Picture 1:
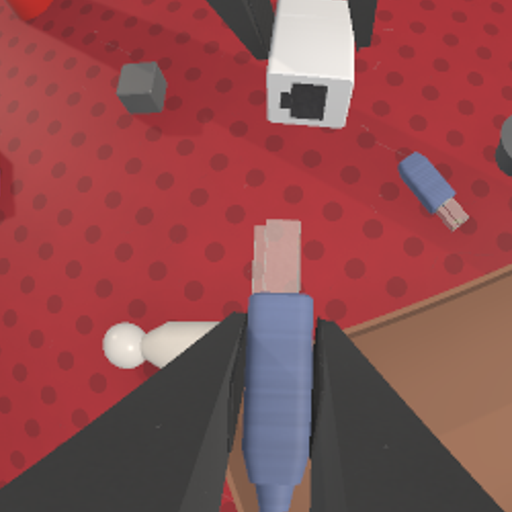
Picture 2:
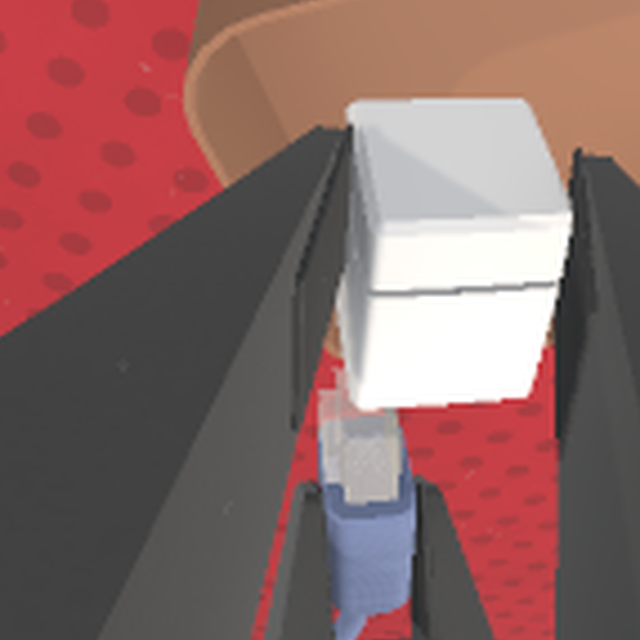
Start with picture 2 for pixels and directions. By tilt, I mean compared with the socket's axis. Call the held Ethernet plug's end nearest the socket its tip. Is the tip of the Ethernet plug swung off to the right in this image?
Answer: No.

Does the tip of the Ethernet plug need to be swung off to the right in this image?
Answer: Yes.

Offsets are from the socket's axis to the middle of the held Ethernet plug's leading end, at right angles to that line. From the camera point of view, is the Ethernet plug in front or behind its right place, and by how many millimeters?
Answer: Behind, 9 mm

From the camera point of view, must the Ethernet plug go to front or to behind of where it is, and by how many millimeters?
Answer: To front, 9 mm

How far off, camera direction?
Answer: 9 mm too far from the camera.

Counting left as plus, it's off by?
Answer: 5 mm
